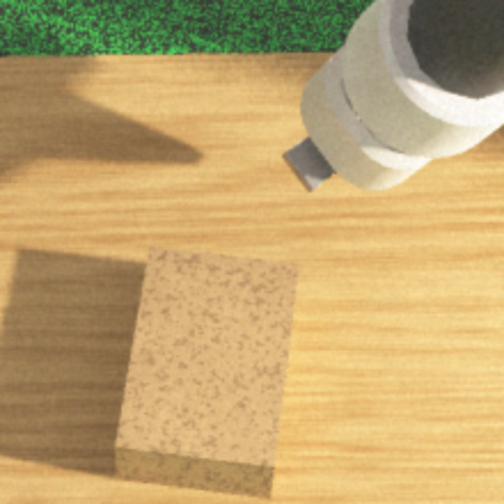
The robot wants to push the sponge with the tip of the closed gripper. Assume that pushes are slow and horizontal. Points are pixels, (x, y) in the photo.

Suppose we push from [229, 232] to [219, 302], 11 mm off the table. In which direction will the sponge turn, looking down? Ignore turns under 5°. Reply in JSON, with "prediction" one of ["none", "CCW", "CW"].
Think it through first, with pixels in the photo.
In the photo, it goes mostly down.
The center of mass is at [209, 370]. Projected to the push's height, it's at [208, 375].
The push's line passes through the center of mass.
Pushing down, through the center of mass, slides it with almost no turn.
Answer: {"prediction": "none"}
